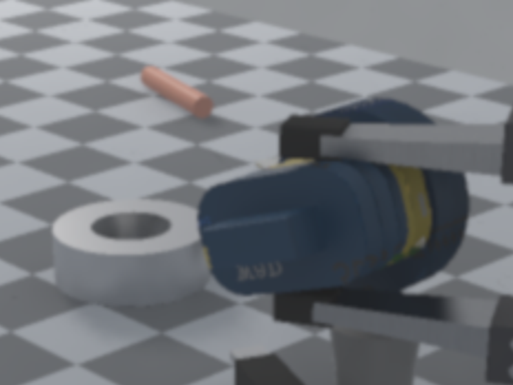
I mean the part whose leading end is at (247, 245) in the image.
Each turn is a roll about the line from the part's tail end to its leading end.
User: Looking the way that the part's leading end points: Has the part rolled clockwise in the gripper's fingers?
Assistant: yes

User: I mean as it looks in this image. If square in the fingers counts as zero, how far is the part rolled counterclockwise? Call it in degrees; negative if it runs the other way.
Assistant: 19

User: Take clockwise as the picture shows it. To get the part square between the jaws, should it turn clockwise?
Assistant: yes

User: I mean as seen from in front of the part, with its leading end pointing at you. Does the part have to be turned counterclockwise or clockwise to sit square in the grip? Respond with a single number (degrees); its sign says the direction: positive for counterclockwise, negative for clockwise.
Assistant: -19
